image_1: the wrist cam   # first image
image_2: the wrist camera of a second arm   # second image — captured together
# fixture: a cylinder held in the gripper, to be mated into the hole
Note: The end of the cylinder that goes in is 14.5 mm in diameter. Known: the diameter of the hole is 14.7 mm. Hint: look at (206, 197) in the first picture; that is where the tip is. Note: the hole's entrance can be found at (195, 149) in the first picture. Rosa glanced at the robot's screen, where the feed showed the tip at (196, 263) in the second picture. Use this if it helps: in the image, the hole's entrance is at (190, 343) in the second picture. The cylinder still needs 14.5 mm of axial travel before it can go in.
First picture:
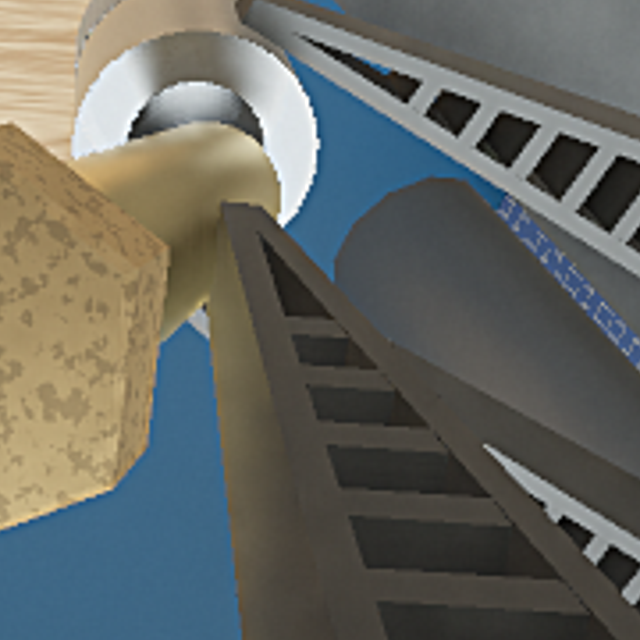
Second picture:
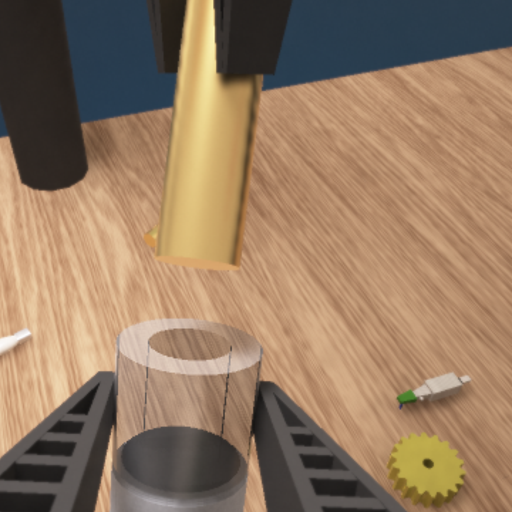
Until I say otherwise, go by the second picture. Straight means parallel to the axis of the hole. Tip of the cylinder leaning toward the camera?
Yes
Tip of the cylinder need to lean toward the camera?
No
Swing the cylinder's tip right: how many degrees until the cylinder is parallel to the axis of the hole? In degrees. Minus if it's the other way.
2.5
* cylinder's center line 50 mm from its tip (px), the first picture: (52, 285)
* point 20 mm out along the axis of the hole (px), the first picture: (210, 219)
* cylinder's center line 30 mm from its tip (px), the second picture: (218, 88)
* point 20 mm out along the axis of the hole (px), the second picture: (199, 230)
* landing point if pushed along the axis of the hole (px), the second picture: (190, 343)
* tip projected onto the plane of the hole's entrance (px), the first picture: (195, 149)
